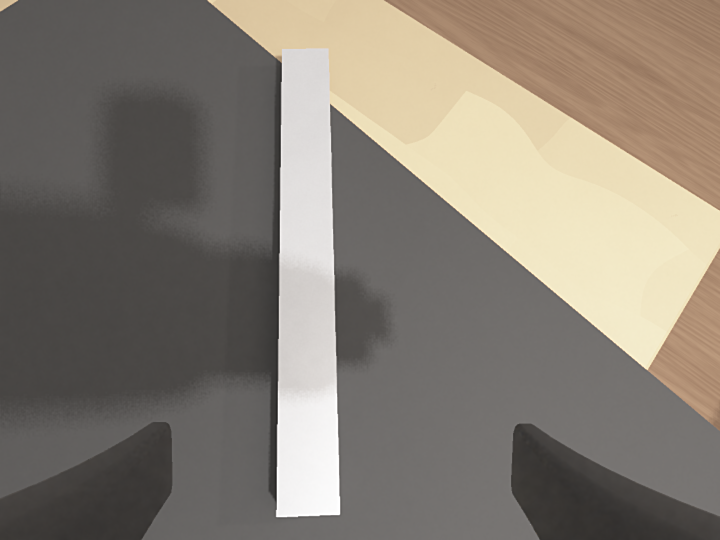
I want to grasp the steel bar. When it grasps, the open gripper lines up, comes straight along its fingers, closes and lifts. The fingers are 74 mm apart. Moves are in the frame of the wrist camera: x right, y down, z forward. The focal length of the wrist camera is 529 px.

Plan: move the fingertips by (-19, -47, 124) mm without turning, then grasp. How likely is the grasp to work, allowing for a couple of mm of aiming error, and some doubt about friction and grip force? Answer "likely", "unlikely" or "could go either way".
likely

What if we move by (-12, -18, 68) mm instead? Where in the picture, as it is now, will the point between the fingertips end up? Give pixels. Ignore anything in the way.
(314, 336)

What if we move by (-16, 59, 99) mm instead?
(311, 517)

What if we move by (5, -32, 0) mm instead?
(365, 310)

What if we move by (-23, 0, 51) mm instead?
(274, 400)
